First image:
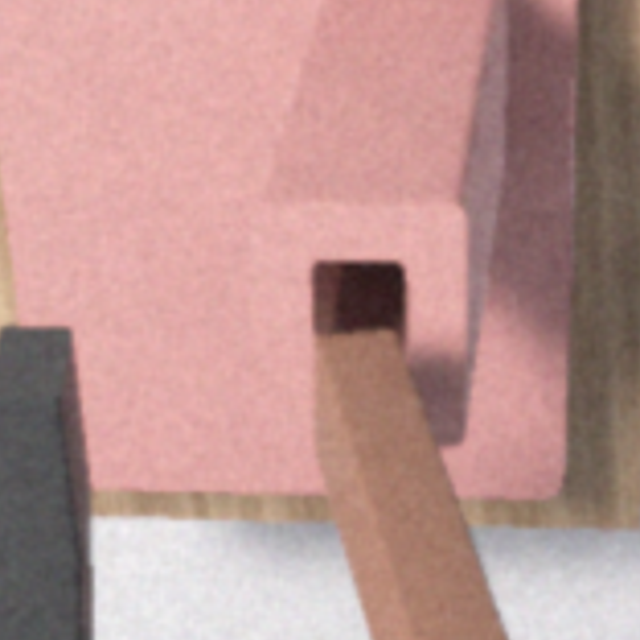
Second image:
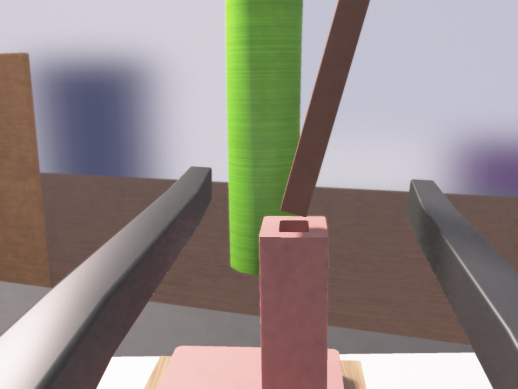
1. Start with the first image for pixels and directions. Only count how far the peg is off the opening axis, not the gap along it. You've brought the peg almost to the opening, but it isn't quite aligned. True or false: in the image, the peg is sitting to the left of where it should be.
False

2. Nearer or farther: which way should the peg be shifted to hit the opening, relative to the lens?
Nearer

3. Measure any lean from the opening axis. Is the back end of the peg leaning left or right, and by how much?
Right, 16°

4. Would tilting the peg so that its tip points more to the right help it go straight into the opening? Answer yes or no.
yes

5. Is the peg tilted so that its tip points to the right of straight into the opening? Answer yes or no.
no
